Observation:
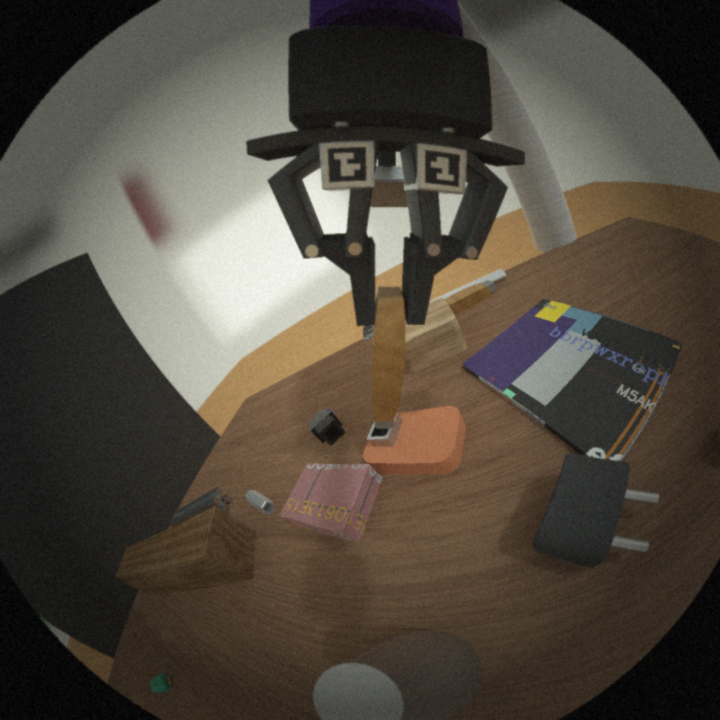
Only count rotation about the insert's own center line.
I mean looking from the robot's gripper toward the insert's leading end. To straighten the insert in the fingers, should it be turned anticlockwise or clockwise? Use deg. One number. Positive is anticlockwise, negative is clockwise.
5
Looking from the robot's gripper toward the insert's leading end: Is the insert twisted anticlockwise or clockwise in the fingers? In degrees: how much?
5 deg clockwise
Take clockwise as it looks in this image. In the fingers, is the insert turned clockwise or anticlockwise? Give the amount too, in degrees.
5 deg clockwise
